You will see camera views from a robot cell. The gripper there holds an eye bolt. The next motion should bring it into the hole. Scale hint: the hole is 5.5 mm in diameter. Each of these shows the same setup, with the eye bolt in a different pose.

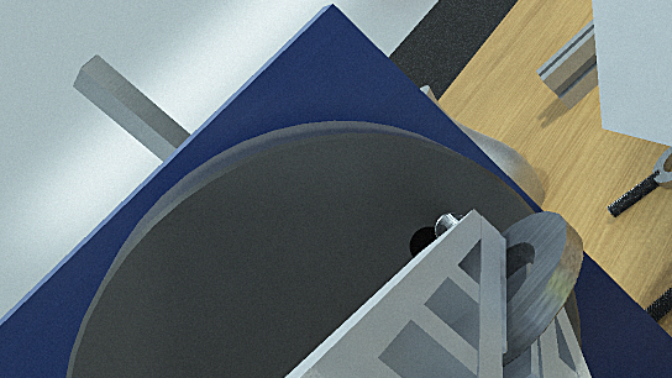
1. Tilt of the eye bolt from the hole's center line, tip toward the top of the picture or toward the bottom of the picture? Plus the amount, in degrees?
0 degrees
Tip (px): (451, 228)
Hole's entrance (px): (427, 244)
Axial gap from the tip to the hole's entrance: 3 mm

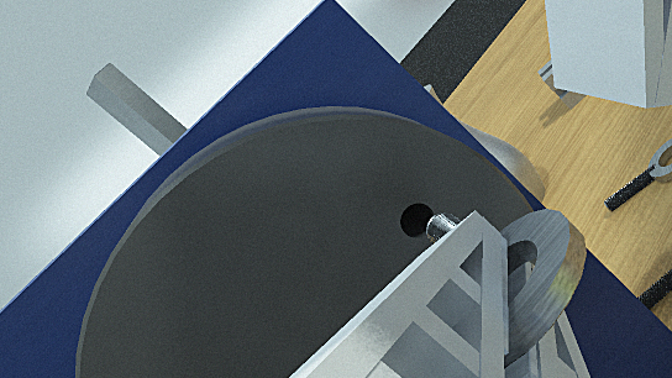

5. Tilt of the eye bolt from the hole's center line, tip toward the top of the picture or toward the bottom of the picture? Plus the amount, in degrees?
Up, 1 degree
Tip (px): (442, 228)
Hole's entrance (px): (417, 220)
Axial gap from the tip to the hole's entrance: 10 mm

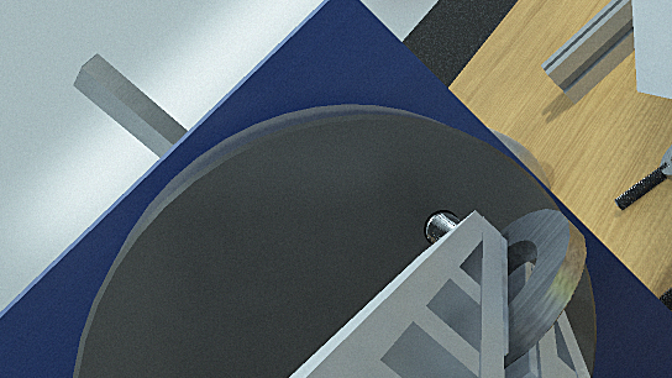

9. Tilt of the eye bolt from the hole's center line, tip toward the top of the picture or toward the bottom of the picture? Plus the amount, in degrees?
0 degrees
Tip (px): (442, 228)
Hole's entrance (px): (442, 228)
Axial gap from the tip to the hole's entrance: 0 mm

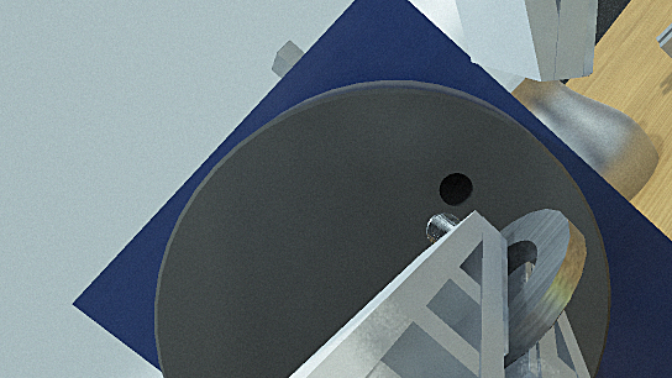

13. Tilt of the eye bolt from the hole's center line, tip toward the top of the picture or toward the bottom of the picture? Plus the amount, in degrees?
Down, 1 degree
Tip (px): (442, 228)
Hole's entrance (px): (456, 189)

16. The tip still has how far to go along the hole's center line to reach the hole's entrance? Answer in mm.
Can't tell exactly from nearly end-on: probably 5 to 18 mm. A side view would settle it.

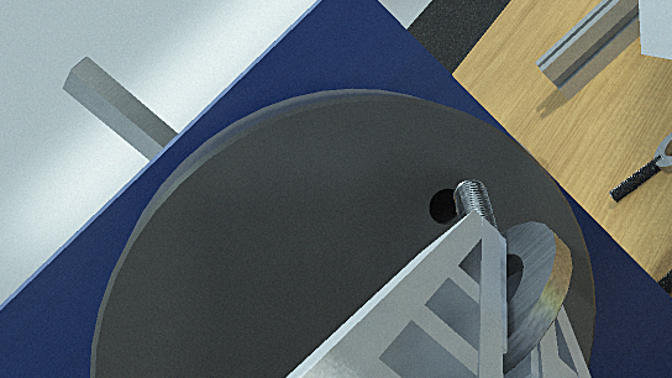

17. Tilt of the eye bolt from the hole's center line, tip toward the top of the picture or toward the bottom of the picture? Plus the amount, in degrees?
Up, 13 degrees
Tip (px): (470, 194)
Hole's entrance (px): (446, 206)
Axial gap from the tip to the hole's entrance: 5 mm

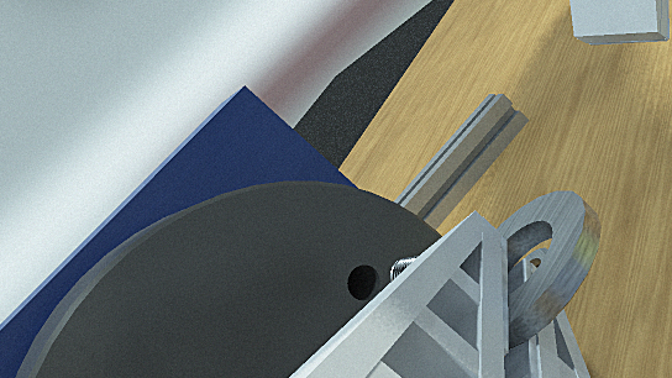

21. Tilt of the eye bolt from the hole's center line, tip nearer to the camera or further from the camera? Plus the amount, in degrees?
0 degrees
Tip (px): (405, 275)
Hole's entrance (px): (363, 282)
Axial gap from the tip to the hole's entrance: 17 mm
